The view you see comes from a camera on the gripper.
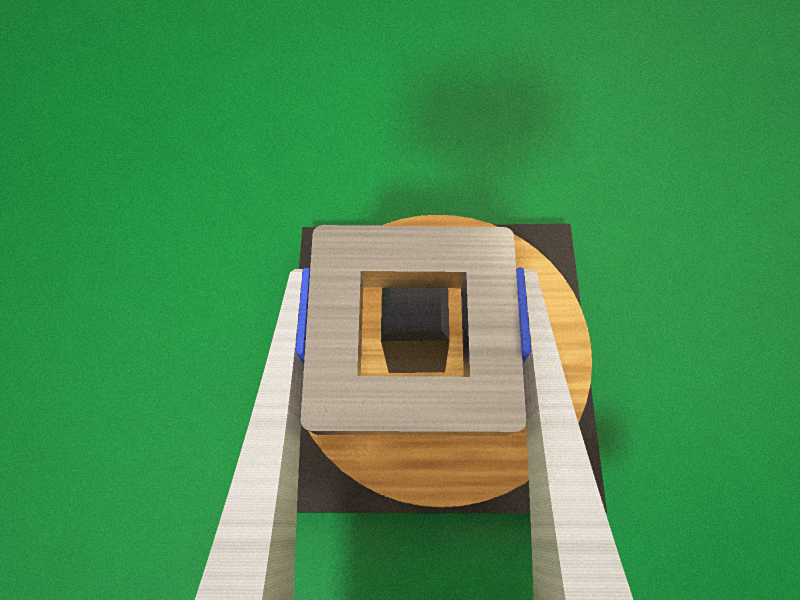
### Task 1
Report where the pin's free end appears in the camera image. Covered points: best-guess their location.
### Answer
[414, 305]
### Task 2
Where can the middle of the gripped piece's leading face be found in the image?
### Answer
[412, 335]
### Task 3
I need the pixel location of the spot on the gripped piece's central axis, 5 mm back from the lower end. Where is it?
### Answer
[413, 328]
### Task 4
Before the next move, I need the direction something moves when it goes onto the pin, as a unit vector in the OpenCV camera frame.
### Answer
[0.03, 0.37, 0.93]
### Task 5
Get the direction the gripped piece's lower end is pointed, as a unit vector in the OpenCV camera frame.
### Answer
[-0.02, 0.32, 0.95]
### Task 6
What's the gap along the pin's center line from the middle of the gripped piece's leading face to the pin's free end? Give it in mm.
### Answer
14.0 mm
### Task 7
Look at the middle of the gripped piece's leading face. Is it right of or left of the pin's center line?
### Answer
left
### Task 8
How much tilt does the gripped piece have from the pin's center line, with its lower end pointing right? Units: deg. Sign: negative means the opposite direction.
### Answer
-3
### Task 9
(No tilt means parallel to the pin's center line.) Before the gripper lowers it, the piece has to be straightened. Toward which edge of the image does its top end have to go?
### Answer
Left
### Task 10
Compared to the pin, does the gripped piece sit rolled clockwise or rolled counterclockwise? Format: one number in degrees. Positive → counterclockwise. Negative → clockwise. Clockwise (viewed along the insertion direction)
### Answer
0
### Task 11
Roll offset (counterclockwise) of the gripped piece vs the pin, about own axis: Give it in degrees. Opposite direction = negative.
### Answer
0
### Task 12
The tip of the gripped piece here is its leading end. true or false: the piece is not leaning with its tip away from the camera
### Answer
false
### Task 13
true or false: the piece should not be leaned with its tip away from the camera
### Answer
true
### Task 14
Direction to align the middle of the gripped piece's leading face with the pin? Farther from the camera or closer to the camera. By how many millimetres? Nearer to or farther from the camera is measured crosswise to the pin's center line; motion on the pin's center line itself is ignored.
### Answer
12.1 mm farther
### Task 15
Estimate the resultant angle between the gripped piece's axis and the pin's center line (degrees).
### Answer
4
